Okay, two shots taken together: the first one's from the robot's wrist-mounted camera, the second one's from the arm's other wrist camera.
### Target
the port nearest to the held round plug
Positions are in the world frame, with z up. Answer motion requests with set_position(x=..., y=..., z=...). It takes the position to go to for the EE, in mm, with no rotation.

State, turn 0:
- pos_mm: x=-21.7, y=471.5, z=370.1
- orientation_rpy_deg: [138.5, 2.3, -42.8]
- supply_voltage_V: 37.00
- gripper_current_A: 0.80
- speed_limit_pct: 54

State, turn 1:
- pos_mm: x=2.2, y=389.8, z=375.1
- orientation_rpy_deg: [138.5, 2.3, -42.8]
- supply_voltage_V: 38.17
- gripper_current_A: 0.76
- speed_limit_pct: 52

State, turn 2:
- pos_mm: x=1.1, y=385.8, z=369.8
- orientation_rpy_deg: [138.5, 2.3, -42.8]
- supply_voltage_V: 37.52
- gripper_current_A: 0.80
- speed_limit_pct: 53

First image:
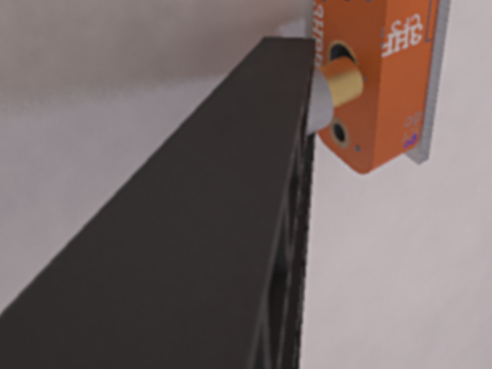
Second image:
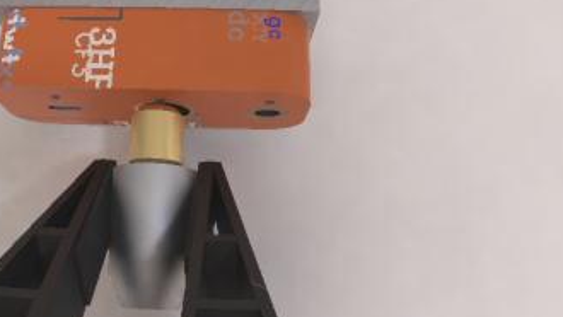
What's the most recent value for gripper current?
0.80 A
